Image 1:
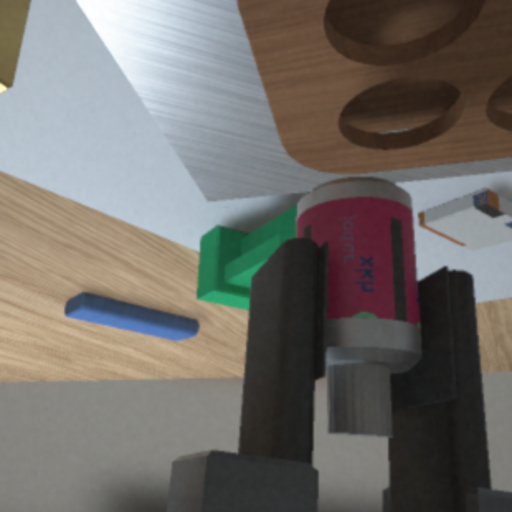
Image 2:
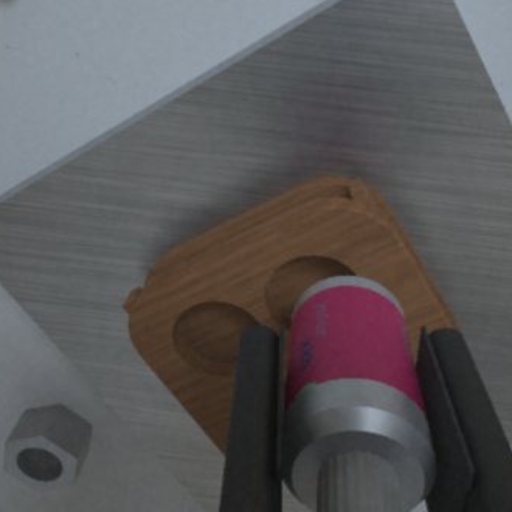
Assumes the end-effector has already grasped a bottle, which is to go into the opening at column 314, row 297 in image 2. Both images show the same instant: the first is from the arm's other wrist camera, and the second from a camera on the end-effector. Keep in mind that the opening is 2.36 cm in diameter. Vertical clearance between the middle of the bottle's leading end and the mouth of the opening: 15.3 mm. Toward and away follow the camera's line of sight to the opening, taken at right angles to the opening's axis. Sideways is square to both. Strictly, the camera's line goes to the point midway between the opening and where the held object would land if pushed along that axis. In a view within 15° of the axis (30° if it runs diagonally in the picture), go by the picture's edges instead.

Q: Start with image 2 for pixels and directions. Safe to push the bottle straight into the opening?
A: No. Swing the bottle's back end 2 deg away from the camera, pivoting on its leading end. Move the bottle 0.0070 m left and 0.0073 m away from the camera. Then push it straight in.
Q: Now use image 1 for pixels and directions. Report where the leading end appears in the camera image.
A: (352, 197)
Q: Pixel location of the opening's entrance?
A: (398, 117)
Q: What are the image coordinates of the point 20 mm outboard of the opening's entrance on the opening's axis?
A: (405, 206)
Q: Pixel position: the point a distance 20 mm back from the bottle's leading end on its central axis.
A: (355, 292)
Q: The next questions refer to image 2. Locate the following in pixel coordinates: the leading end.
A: (347, 317)
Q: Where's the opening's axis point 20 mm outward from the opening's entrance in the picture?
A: (314, 362)
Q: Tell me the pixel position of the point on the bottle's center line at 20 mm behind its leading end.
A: (352, 396)
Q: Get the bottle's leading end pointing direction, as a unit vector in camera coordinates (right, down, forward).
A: [0.09, -0.32, 0.94]
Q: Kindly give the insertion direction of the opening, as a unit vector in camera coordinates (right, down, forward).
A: [0.07, -0.36, 0.93]
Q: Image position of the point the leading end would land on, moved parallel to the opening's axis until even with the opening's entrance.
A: (343, 271)
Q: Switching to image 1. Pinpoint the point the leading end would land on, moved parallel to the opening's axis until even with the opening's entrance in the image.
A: (350, 133)
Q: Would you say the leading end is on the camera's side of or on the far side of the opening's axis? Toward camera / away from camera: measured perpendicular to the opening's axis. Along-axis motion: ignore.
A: far side
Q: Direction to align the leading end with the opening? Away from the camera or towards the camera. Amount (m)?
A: 0.0032 m towards
